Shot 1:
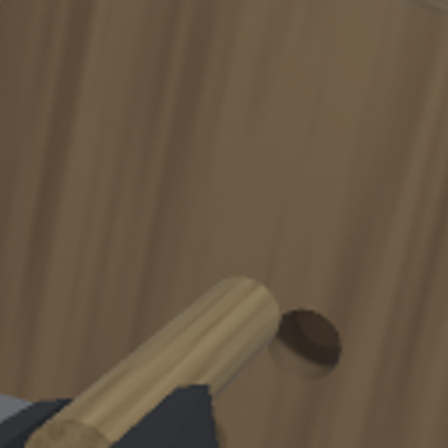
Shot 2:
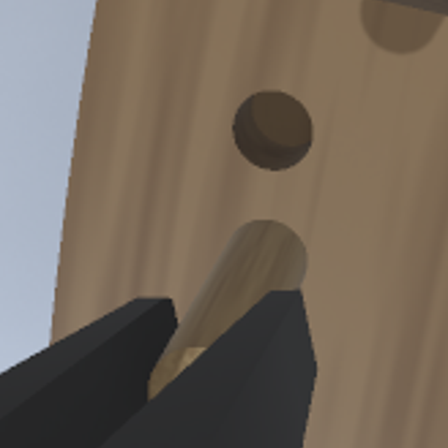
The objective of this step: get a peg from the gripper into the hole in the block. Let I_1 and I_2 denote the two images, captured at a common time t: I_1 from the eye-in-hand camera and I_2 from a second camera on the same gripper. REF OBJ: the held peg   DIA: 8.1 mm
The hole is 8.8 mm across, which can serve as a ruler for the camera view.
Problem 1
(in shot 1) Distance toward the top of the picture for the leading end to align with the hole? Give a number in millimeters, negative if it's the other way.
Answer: -9.2
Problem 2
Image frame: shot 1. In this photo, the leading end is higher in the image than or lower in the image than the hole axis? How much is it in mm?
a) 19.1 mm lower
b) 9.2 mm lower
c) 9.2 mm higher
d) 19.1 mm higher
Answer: c
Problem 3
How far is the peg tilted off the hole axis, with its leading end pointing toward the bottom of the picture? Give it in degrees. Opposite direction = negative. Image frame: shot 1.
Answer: -1
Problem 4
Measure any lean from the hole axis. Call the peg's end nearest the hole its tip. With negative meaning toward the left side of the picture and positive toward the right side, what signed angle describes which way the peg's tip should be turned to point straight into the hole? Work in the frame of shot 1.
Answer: -2°
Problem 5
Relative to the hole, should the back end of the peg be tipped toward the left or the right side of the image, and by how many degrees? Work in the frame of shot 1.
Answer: Toward the right side, 2 degrees
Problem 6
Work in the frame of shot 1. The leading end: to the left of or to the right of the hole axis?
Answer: Left
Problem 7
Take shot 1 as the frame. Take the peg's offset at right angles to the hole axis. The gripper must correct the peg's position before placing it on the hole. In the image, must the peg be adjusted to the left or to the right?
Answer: To the right
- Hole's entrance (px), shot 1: (304, 345)
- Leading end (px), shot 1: (241, 314)
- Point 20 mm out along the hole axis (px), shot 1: (242, 420)
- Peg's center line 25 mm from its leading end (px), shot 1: (122, 424)
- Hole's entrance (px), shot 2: (272, 130)
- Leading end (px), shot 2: (266, 259)
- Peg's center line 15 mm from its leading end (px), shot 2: (240, 313)
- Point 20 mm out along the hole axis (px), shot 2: (234, 182)
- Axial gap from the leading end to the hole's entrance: 15.1 mm
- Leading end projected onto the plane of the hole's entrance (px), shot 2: (291, 213)
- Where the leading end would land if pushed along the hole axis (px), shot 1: (289, 269)
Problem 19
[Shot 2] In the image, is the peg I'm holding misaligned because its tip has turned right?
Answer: No
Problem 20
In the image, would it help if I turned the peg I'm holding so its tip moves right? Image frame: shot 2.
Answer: Yes
